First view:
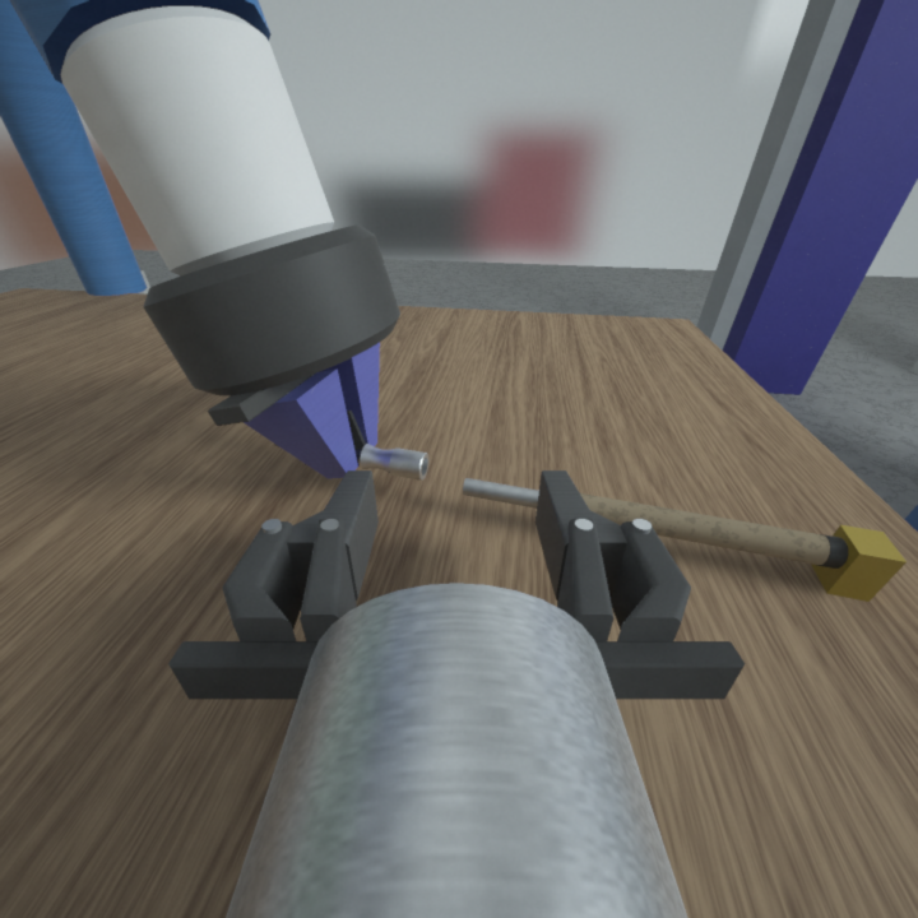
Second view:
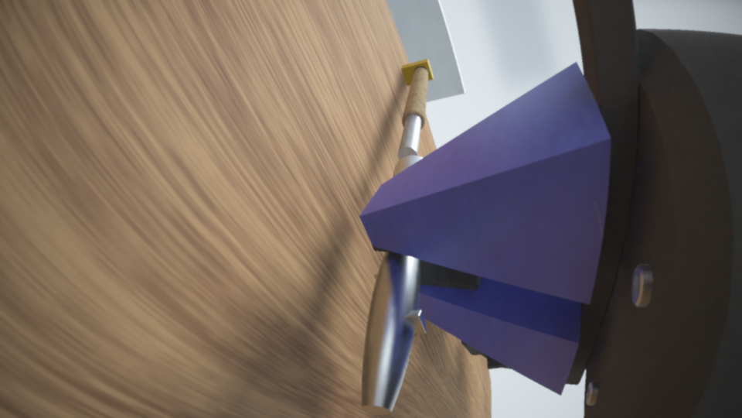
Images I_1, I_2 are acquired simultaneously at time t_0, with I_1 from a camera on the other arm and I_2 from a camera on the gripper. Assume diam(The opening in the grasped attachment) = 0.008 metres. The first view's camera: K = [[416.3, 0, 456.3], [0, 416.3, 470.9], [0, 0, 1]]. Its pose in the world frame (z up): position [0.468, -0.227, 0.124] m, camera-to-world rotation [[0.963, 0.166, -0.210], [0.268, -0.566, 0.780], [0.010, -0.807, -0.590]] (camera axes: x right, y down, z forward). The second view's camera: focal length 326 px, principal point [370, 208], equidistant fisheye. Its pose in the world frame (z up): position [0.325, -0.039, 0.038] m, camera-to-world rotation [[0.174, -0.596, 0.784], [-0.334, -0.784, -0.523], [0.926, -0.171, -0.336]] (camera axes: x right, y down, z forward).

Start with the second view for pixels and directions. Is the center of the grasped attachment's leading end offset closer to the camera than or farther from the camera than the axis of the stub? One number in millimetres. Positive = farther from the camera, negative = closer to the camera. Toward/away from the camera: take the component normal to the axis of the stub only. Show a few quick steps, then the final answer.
The second view: leading end at [413, 171], stub at [407, 155]
The first view: leading end at [424, 466], stub at [464, 486]
Let g be the gap along the axis, d the offset away from the second view's camera, and s the offset to the right in the second view
s ≈ 2.9 mm
In the second view it looks 4.8 mm out along the axis: 0.47 g + 0.88 d - 0.02 s = 4.8
In the first view it looks 18.7 mm out along the axis: 0.98 g + 0.09 d + 0.17 s = 18.7
Solving: g = 19.0 mm, d = -4.6 mm
=> -4.6
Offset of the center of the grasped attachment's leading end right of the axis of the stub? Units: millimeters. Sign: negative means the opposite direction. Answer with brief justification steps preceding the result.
Leading end at [413, 171], stub at [407, 155]
Gap along the axis ≈ 18.9 mm
Pushed straight on, it lands at [416, 146]
Its miss has a component of 7.7 px right
Scale that way ≈ 2.68 px/mm
Offset = 7.7 / 2.68 = 2.9 mm
=> 2.9
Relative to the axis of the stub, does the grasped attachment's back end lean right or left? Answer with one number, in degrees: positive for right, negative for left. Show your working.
Leading end at [413, 171]
50 mm back along its center line: [395, 298]
If it were straight, that would be at [395, 298]
The difference has a component of 0.5 px right
At about 4.95 px/mm, that's 0.5 / 4.95 = 0.1 mm
Its back end leans asin(0.1 / 50) = 0° that way
=> 0
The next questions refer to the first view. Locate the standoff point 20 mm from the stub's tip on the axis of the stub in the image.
[420, 478]
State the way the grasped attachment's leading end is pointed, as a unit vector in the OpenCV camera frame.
[0.96, 0.17, -0.21]
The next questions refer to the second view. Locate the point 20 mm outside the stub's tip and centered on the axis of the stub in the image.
[402, 183]
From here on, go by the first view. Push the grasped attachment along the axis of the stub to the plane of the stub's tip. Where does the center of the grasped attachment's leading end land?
[466, 474]
